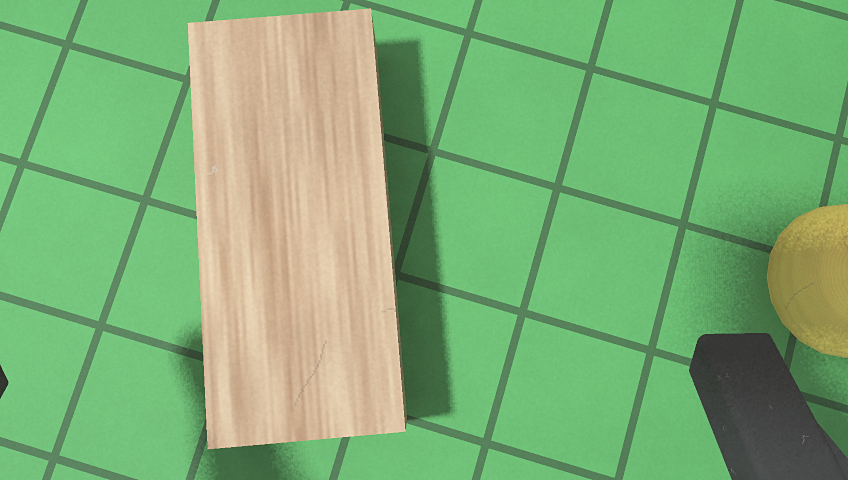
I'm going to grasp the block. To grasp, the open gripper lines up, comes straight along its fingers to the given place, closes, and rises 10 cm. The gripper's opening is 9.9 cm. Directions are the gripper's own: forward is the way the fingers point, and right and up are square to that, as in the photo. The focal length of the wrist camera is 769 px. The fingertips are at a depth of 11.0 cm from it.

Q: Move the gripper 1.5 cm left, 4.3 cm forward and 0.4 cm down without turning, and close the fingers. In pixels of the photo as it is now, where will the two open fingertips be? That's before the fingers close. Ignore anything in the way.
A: (27, 216) and (545, 208)

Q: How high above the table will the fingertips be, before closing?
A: 1.6 cm

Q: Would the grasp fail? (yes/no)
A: no
